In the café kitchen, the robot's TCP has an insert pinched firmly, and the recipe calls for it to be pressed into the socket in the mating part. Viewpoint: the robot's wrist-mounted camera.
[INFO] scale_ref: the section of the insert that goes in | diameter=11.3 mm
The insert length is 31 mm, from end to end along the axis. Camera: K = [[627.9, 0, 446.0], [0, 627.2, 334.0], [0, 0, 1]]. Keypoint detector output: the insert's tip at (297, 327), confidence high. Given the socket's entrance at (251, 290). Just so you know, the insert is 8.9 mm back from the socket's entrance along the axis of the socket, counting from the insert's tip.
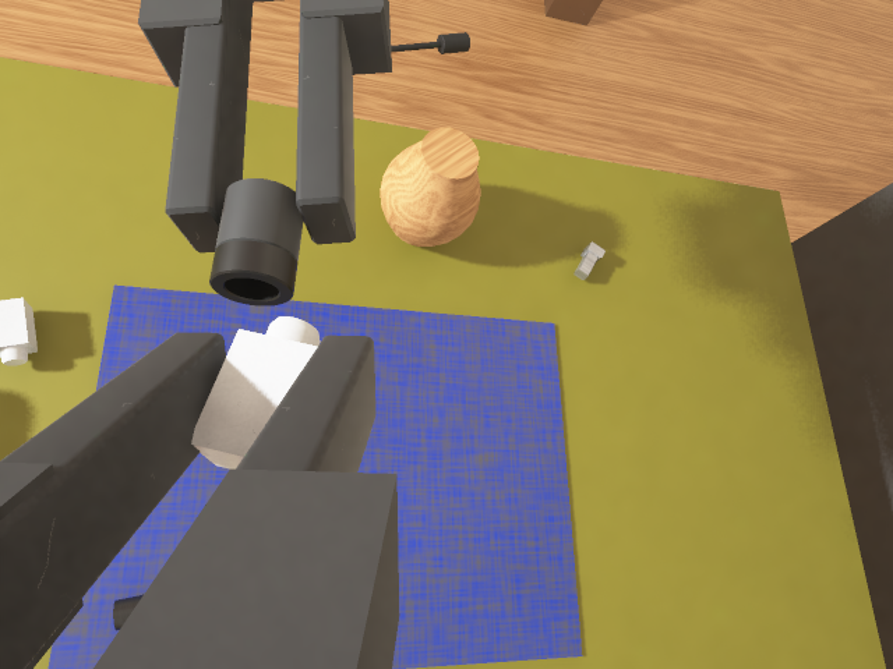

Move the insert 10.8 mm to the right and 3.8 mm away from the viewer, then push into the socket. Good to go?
No. That move goes the wrong way. Swing the insert's tail end 13 degrees to the right, pivoting on its tip. Shift the insert 10.8 mm to the left and 3.8 mm away from the viewer. Then push it straight in.
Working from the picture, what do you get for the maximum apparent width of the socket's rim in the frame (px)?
55 px
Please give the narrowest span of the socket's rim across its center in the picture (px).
21 px
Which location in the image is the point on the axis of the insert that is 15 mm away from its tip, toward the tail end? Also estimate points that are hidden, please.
(273, 389)
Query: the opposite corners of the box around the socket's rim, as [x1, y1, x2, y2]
[224, 278, 278, 301]
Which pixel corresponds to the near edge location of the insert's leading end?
(299, 319)
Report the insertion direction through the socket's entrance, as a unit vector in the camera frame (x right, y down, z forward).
[0.03, -0.93, 0.37]
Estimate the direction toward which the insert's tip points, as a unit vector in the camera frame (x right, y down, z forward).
[0.24, -0.87, 0.44]
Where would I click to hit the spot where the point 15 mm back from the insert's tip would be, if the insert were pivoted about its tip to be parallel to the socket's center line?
(289, 393)
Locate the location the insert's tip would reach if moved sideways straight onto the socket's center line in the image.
(246, 326)
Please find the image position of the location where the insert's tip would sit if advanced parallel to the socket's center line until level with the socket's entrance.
(302, 290)
